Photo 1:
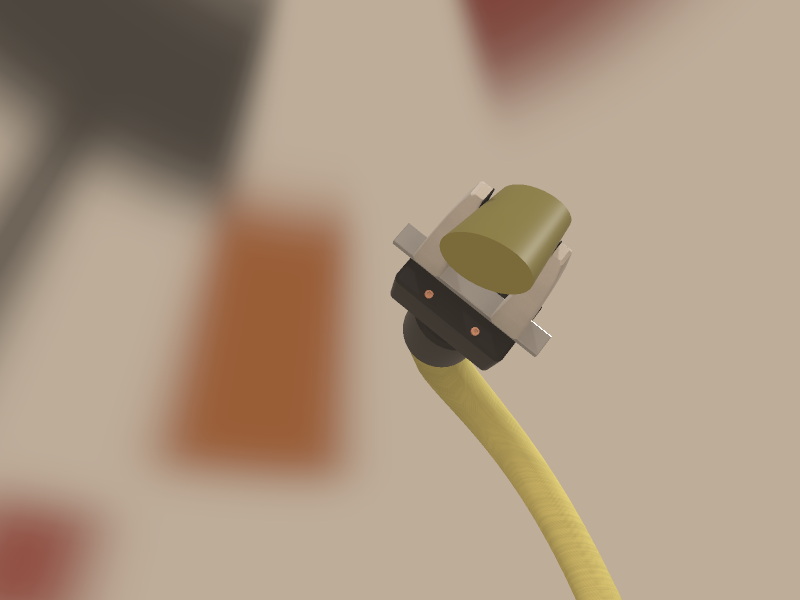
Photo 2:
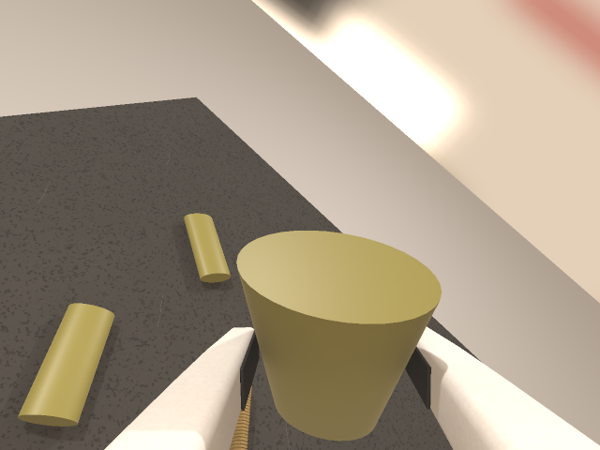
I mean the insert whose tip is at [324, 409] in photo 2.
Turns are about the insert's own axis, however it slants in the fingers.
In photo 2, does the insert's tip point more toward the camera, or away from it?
away

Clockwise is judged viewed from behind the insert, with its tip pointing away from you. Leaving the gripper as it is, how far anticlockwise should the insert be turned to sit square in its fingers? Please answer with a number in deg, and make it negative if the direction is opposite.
+13.4
